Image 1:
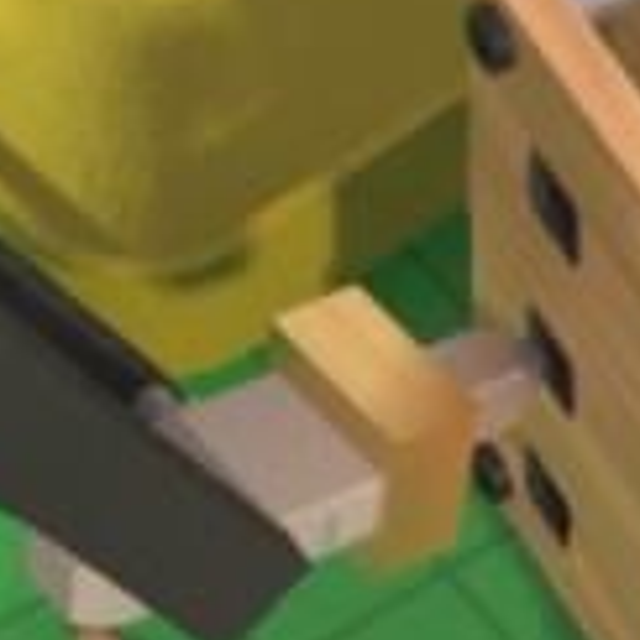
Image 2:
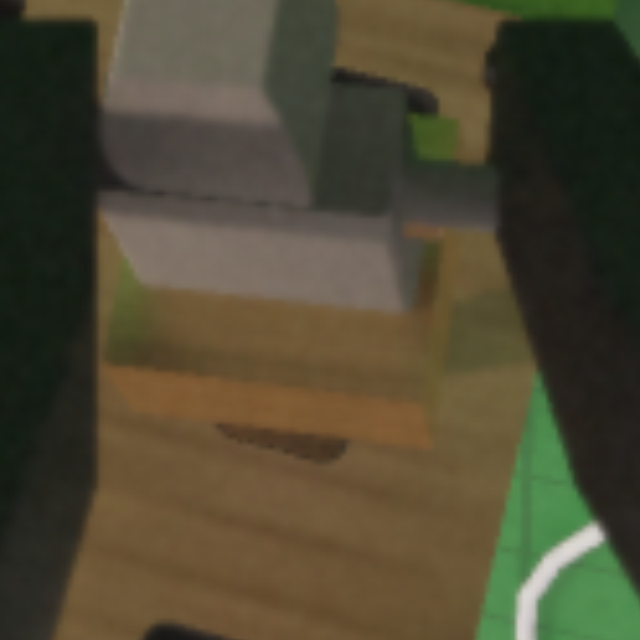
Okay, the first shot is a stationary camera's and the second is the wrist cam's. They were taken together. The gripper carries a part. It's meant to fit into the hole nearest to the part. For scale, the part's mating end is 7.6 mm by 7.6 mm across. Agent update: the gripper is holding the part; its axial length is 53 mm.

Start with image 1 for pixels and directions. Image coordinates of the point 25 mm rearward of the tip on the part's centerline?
(314, 455)
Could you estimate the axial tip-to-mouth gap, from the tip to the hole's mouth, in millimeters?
0.7
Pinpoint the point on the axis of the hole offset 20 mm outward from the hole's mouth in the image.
(356, 445)
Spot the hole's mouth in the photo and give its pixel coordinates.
(550, 361)
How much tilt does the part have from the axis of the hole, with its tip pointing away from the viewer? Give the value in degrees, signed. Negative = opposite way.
15
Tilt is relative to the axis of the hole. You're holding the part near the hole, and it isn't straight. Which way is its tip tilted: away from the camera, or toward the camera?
away
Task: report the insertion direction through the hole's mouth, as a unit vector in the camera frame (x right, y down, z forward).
[0.88, -0.39, 0.27]
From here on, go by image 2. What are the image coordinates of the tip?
(330, 369)
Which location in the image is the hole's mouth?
(291, 391)
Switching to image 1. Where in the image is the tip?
(532, 361)
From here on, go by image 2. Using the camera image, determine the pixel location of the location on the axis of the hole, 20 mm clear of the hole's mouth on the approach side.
(313, 235)
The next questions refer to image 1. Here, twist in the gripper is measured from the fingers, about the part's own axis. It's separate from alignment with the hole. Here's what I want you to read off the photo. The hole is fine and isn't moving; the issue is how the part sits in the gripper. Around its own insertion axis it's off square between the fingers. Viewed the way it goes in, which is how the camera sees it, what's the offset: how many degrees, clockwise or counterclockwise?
11 degrees clockwise
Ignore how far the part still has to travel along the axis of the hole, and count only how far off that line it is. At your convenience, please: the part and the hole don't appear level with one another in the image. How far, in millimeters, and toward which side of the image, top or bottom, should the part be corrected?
Toward the bottom, 0.7 mm
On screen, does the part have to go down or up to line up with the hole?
Down
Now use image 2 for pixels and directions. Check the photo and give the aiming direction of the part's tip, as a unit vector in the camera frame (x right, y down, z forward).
[0.20, 0.43, 0.88]
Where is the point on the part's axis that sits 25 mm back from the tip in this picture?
(279, 233)
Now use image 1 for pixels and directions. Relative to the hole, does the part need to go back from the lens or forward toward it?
Forward toward the lens, 2.9 mm.
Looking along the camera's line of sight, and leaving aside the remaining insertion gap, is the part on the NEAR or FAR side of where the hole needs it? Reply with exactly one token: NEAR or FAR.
FAR
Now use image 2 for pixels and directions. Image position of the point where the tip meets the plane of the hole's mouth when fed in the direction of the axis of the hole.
(329, 374)
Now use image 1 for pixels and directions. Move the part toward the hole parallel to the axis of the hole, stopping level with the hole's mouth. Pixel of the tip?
(538, 358)
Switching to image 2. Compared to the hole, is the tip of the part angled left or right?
Right.
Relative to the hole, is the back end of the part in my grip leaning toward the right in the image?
No
